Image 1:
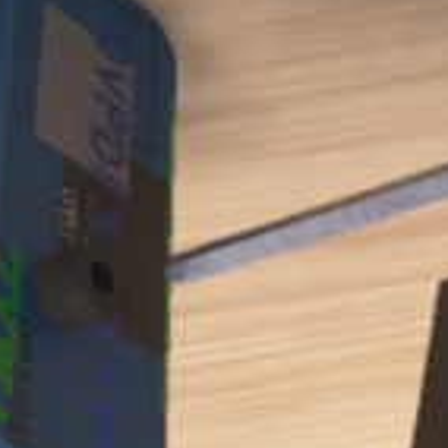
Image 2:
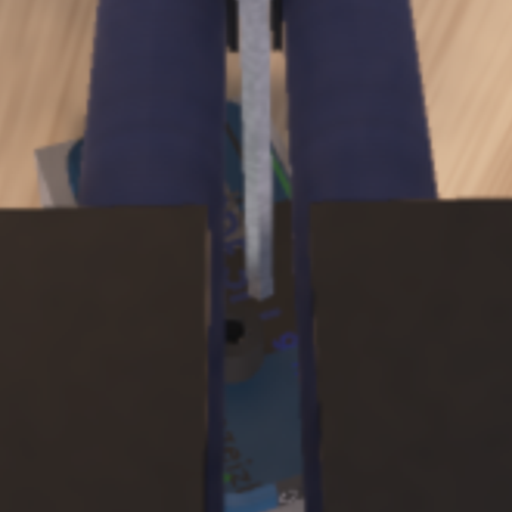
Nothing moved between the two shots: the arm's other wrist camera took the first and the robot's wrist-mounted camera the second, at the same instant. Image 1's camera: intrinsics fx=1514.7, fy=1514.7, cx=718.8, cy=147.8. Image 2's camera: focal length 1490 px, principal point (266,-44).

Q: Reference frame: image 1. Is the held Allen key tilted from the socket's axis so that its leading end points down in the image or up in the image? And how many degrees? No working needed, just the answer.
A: 0 deg
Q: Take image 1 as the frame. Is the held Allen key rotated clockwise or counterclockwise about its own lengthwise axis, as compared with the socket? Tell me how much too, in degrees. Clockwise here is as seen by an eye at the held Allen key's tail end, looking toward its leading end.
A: Can't tell exactly from this view: somewhere between 30 deg clockwise and 0 deg. I'd look again from closer, or from another side.
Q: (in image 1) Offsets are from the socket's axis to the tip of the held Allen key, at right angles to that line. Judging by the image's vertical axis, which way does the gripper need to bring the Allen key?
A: Up
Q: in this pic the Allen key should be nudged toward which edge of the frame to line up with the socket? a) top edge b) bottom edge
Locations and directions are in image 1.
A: a
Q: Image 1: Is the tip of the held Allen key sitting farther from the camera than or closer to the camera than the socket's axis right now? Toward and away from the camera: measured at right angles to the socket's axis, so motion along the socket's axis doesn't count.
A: Farther
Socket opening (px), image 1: (105,276)
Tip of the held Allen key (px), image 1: (172,272)
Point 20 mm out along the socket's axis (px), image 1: (282,216)
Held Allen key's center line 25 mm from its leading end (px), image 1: (391,199)
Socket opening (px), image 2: (230,329)
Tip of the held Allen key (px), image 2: (260,289)
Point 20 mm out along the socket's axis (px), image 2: (228,216)
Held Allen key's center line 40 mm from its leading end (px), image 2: (254,42)
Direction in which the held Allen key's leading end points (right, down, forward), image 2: [0.01, 0.77, 0.64]
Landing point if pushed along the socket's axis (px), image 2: (260,314)
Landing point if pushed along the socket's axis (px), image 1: (132,285)
